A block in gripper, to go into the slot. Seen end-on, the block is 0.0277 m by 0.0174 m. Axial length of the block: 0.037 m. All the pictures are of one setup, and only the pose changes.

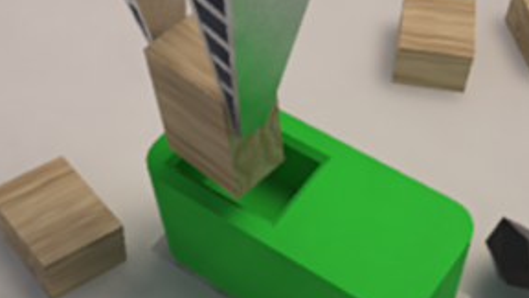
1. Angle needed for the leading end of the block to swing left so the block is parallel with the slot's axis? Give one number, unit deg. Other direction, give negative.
1

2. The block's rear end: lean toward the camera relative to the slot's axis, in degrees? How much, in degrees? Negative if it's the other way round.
-2
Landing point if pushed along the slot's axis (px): [227, 166]

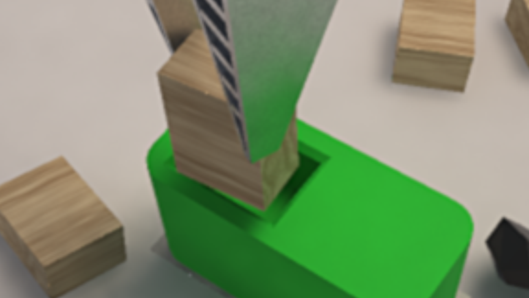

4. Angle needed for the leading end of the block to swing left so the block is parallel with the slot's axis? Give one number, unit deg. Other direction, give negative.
0

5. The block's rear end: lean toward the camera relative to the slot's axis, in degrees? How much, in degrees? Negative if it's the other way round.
-3
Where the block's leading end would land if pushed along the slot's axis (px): [239, 182]

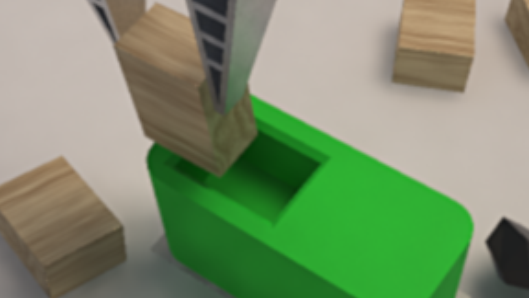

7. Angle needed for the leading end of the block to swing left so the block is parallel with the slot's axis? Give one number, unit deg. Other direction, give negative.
3

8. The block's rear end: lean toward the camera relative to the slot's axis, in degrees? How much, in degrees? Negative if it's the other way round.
0
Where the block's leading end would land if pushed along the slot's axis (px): [201, 137]
